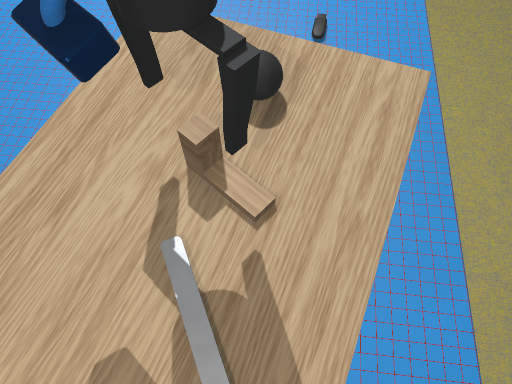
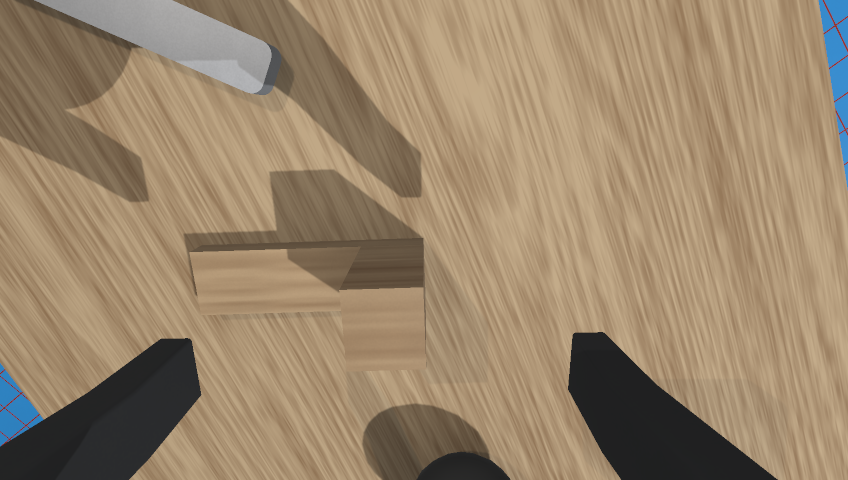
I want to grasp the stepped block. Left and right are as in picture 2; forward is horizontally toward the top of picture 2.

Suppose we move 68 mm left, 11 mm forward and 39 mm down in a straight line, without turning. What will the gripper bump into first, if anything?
The stepped block
